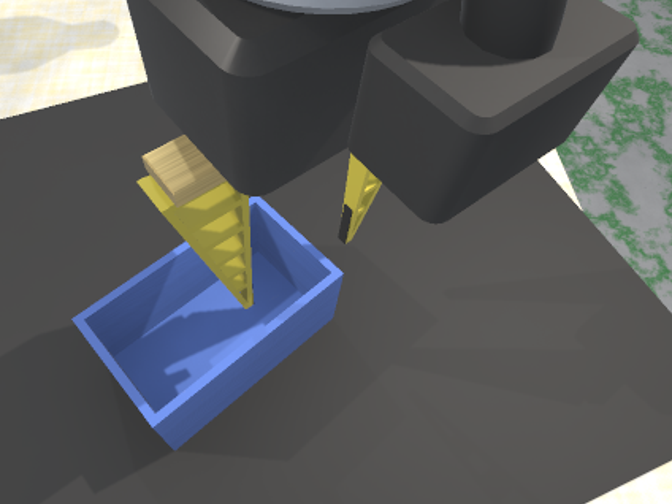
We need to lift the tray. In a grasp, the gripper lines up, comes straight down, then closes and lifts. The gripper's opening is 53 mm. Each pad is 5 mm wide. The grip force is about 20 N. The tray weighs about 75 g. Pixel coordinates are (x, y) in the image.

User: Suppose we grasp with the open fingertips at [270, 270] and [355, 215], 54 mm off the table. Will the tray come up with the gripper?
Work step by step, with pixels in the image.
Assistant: Way in: clear.
Between the pads: nothing. They close 4 mm short of it.
Answer: No.
